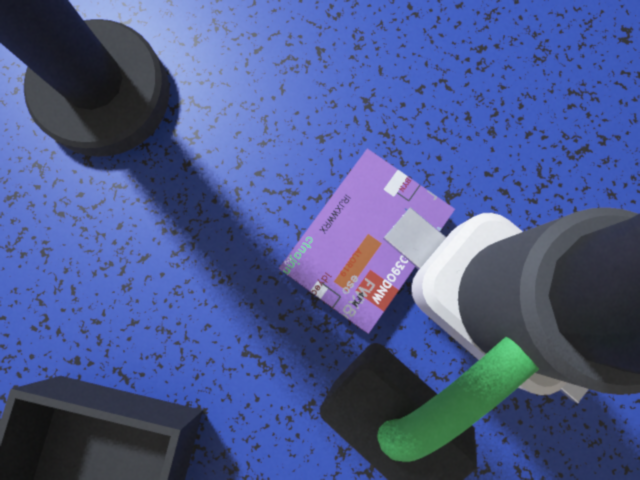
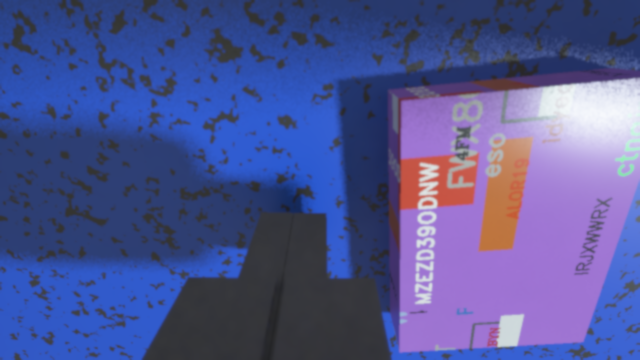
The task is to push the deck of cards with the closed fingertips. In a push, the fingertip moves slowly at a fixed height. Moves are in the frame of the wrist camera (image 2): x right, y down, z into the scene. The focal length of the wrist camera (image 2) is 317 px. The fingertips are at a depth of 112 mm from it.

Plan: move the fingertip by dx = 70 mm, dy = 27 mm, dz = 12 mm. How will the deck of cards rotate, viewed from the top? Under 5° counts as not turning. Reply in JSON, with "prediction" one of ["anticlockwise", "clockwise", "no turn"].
{"prediction": "anticlockwise"}
